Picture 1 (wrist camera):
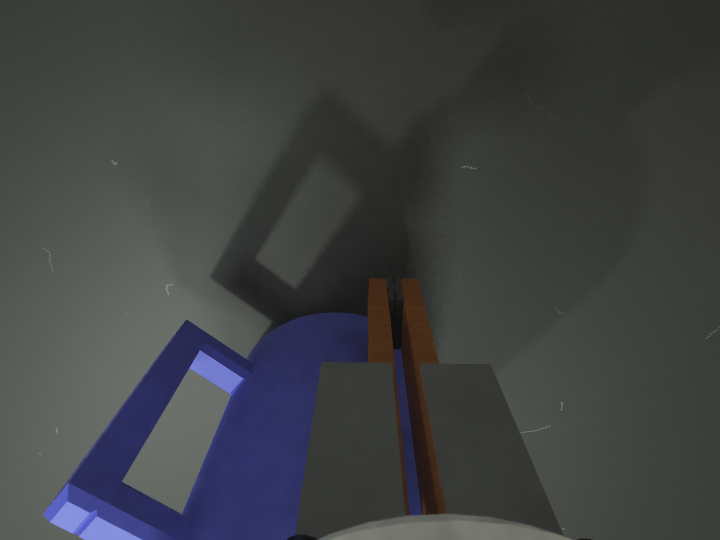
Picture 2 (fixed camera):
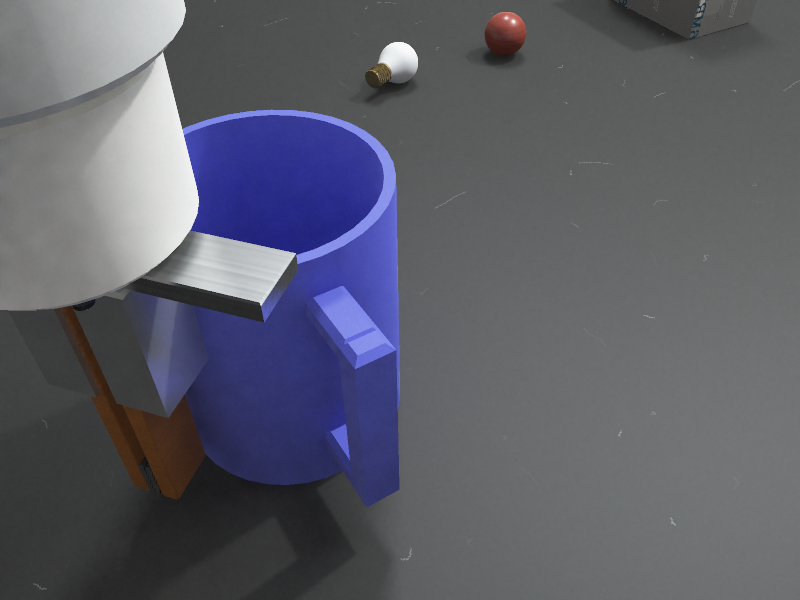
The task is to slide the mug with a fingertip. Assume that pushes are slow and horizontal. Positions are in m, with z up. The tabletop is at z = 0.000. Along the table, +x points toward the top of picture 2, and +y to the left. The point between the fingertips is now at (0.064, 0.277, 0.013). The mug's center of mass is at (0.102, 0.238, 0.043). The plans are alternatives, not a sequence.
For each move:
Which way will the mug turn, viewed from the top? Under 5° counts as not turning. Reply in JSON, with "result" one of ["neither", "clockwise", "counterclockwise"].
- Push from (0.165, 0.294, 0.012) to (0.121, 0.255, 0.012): {"result": "neither"}
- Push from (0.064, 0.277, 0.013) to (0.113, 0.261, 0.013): {"result": "clockwise"}
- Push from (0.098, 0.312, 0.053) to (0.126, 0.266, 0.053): {"result": "clockwise"}
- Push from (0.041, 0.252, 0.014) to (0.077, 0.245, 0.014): {"result": "neither"}
